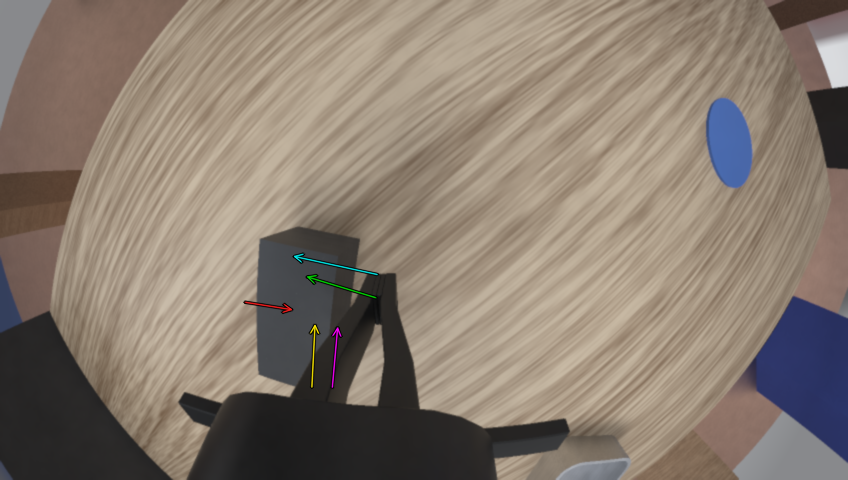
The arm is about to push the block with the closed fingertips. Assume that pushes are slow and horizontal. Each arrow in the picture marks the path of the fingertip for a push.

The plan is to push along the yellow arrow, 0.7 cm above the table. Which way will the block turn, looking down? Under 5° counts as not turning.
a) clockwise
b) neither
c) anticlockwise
b
